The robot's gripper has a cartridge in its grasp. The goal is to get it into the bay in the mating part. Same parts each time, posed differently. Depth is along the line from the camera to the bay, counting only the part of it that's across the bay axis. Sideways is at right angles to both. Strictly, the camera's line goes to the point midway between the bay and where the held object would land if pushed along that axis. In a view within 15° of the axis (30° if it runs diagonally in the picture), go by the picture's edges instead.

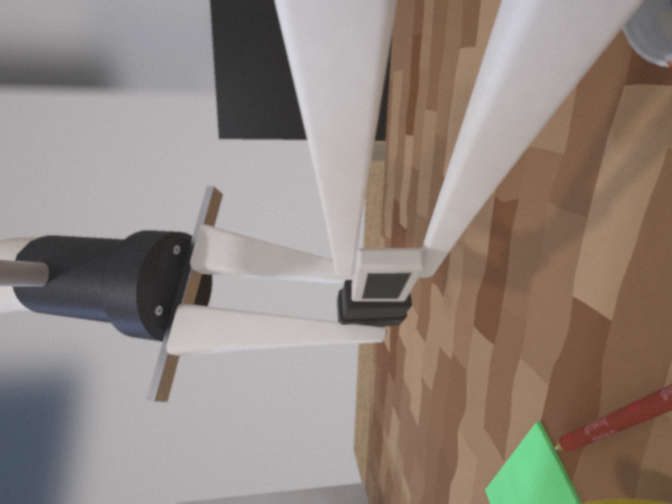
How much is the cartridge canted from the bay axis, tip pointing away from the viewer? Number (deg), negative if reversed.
2
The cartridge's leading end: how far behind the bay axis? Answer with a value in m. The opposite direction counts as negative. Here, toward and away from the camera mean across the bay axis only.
-0.0003
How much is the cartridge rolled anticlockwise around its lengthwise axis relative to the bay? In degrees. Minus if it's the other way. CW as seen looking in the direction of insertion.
-3
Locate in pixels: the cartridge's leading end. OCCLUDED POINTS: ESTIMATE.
(378, 293)
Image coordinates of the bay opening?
(378, 293)

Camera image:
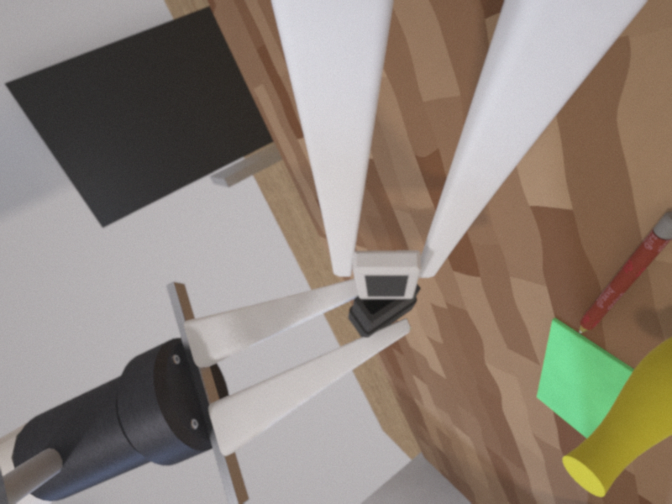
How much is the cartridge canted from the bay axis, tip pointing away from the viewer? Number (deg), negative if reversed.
7
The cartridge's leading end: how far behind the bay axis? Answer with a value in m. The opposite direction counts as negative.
-0.0018
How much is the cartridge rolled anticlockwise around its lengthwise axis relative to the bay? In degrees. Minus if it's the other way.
-36
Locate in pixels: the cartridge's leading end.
(385, 290)
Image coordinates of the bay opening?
(387, 293)

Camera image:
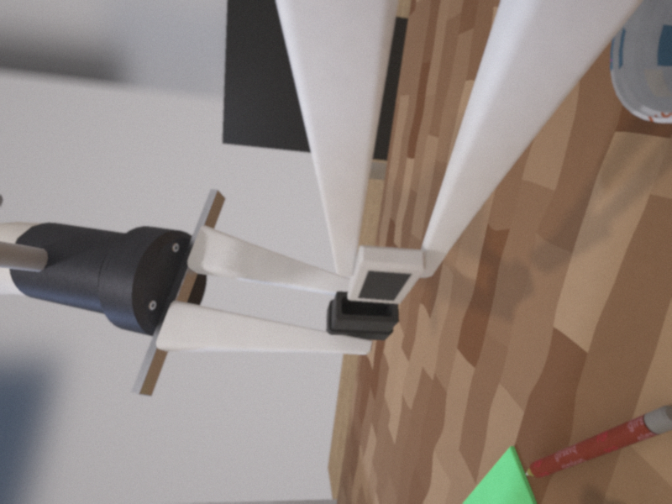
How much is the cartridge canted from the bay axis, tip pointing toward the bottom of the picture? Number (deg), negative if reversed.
-1
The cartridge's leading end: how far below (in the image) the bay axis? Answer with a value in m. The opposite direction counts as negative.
-0.0026
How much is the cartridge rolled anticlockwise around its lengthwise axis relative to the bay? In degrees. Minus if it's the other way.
-2
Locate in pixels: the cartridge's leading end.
(374, 294)
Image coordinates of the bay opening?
(367, 306)

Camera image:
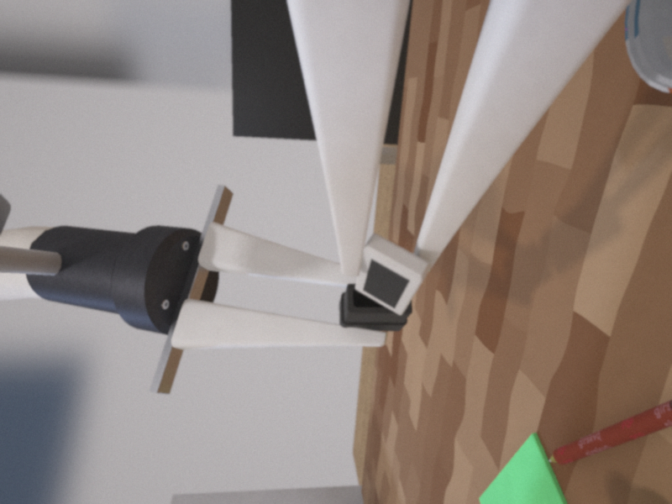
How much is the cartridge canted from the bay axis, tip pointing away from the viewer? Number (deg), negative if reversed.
0
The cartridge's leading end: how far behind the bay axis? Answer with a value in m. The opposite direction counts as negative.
-0.0003
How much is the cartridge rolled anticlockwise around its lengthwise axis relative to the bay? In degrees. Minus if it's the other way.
-32
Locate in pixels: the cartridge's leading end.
(381, 295)
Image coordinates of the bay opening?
(379, 298)
